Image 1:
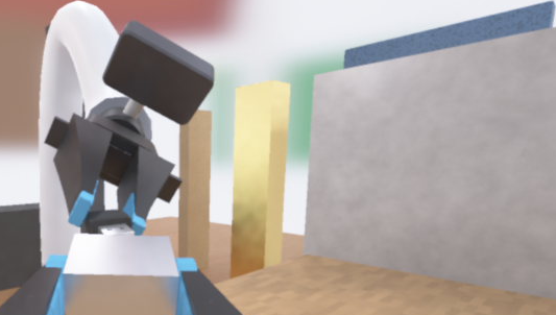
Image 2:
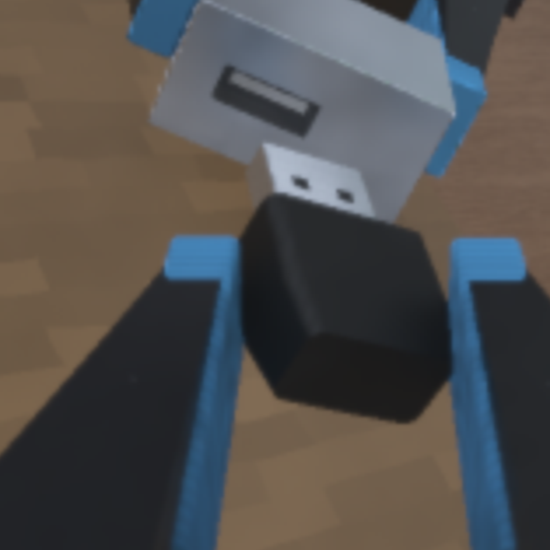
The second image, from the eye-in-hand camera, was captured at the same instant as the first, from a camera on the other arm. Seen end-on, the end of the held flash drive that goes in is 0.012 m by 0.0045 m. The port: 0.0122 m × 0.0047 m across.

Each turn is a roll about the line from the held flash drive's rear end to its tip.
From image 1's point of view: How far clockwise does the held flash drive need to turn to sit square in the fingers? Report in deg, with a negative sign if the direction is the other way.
+29
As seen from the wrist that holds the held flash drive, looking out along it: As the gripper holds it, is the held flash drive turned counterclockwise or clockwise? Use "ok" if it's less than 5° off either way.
clockwise
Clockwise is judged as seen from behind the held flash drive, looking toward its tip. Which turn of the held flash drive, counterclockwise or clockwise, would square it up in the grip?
counterclockwise
